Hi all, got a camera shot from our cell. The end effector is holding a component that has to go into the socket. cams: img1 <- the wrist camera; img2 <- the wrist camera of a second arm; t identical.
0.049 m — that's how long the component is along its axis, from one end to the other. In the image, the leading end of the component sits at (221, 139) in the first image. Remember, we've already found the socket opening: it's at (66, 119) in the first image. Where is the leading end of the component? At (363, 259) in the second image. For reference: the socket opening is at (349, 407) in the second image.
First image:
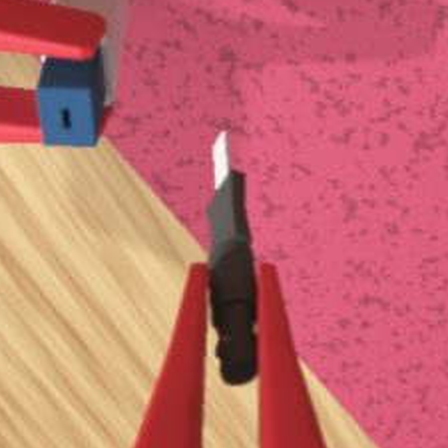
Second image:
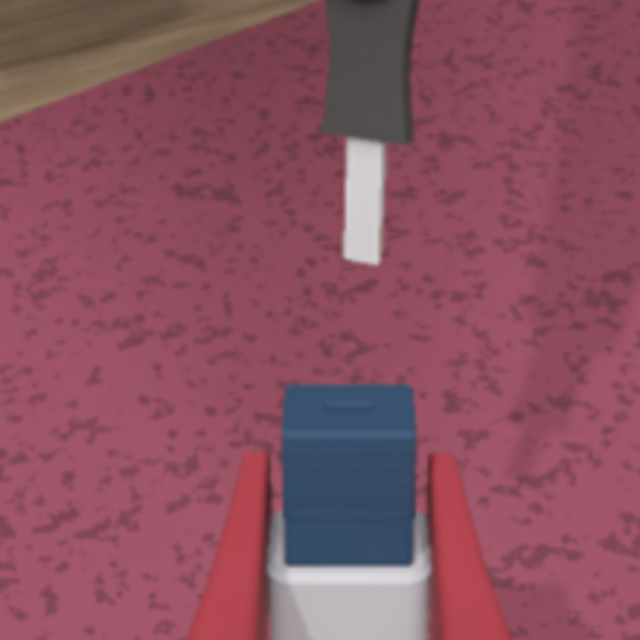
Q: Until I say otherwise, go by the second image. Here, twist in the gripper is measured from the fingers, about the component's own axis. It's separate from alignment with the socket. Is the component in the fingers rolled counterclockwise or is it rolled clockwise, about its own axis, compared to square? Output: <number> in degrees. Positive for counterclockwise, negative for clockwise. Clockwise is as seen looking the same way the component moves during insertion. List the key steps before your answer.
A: Across its tip, its midline runs from (346, 256) to (379, 263)
Square in the fingers, that would run from (345, 259) to (381, 260)
So it's rolled about 26° clockwise
Answer: -26
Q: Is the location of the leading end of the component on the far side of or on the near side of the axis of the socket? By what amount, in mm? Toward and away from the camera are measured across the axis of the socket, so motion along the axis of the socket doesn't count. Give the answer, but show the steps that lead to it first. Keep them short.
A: The second image: tip at (363, 259), socket at (349, 407)
The first image: tip at (221, 139), socket at (66, 119)
Let g be the gap along the axis, d the offset away from the second image's camera, and s the offset to the right in the second image
s ≈ 1.3 mm
In the second image it looks 15.4 mm out along the axis: 0.87 g + 0.5 d = 15.4
In the first image it looks 25.2 mm across the axis (right is positive): 0.96 d + 0.27 s = 25.2
Solving: g = 2.8 mm, d = 25.9 mm
Answer: 25.9 mm to the far side
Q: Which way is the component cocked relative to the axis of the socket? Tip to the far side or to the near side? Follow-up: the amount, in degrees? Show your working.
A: If it were straight, the component would be seen about 66° from end-on
It's seen about 70° from end-on
Its rear end leans 70 - 66 = 4° to the far side, so its tip points to the near side
Answer: 4° to the near side
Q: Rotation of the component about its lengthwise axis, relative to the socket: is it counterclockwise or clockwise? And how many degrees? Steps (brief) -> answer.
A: Across its tip, its midline runs from (346, 256) to (379, 263)
Matched to the socket, that would run from (345, 259) to (381, 260)
So it's rolled about 26° clockwise
Answer: 26° clockwise
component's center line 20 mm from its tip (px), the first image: (227, 221)
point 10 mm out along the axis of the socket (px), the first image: (58, 156)
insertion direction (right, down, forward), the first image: [-0.01, -0.67, 0.74]
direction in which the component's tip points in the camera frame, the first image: [-0.08, -0.69, 0.72]
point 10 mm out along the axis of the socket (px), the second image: (349, 307)
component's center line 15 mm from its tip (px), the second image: (367, 119)
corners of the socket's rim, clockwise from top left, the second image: (326, 403), (371, 403), (371, 410), (326, 410)
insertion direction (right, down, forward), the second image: [0.00, 0.88, 0.48]
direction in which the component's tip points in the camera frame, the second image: [-0.03, 0.91, 0.42]
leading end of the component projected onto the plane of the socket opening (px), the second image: (362, 284)
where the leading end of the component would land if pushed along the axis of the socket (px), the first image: (221, 129)
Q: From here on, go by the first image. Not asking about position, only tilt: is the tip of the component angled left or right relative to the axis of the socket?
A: left
